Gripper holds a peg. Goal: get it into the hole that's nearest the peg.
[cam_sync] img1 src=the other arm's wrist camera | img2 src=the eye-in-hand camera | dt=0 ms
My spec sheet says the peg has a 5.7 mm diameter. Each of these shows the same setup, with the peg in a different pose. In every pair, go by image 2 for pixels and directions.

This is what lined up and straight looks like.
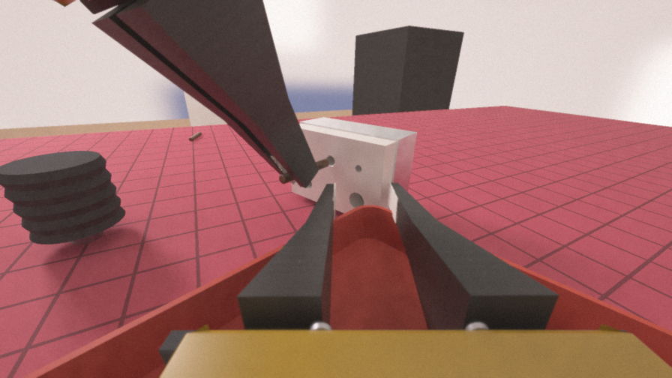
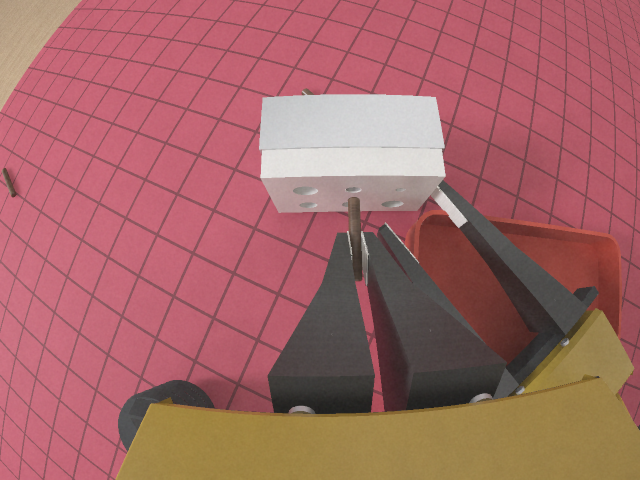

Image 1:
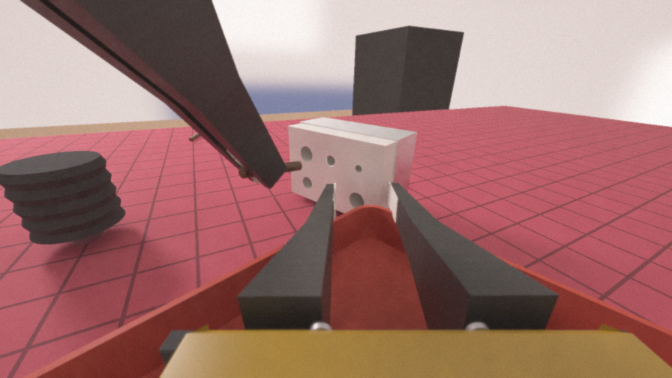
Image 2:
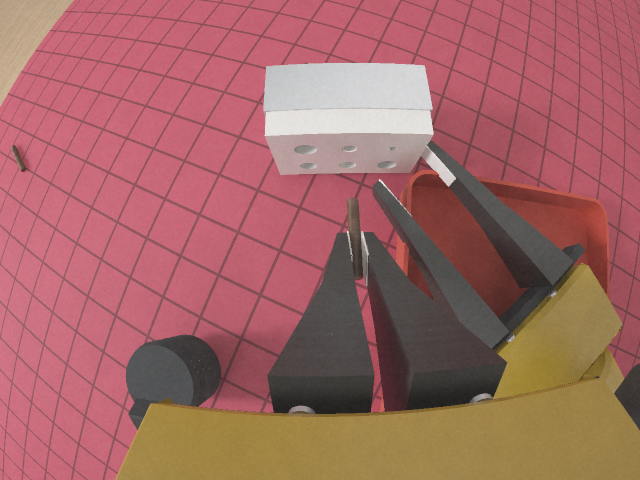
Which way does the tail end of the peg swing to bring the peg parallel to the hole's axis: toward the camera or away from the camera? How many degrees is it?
away, 10°
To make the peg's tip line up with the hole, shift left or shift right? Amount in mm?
left, 0.3 mm
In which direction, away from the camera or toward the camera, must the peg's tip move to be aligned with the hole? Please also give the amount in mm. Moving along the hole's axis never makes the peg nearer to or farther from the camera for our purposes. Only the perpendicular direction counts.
away, 4.5 mm
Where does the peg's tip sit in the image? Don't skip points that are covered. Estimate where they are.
[352, 199]
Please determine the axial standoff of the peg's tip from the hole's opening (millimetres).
29.0 mm
